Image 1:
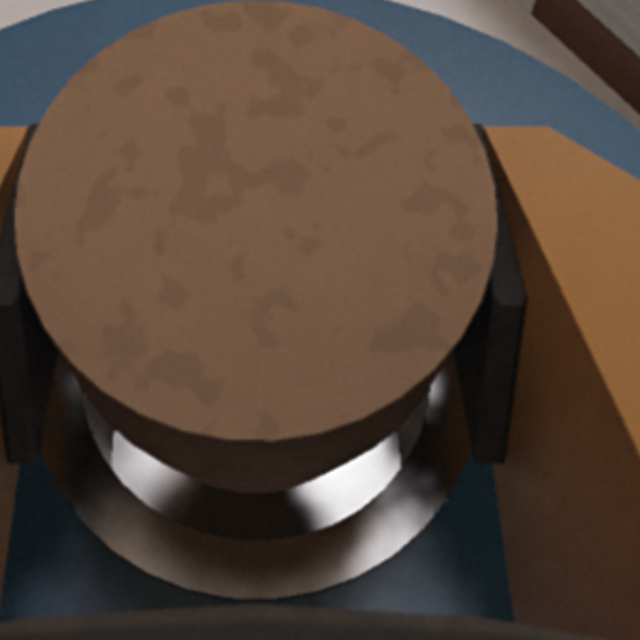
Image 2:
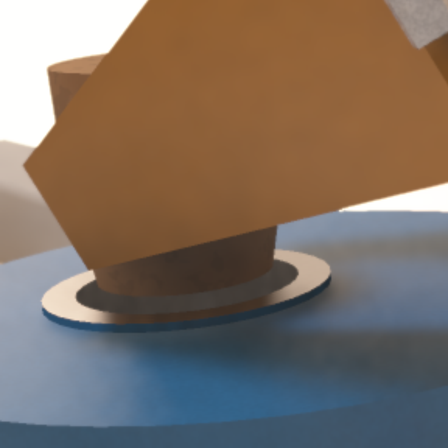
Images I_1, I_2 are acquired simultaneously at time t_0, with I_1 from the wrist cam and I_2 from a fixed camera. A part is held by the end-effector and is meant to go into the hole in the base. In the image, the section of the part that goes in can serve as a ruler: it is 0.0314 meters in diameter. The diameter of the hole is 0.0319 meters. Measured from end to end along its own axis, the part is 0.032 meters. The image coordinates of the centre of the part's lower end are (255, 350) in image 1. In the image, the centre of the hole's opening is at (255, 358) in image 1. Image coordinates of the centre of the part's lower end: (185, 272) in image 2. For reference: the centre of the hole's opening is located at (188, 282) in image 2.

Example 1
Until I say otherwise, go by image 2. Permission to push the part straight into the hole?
Yes. It's lined up and straight, so slide it straight in.
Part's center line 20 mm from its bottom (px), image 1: (255, 264)
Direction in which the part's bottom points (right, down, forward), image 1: [0.00, 0.50, 0.87]
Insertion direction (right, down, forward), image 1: [0.00, 0.50, 0.87]
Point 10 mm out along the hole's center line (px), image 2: (182, 215)
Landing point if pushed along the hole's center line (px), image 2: (186, 282)
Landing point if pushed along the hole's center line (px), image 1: (255, 356)
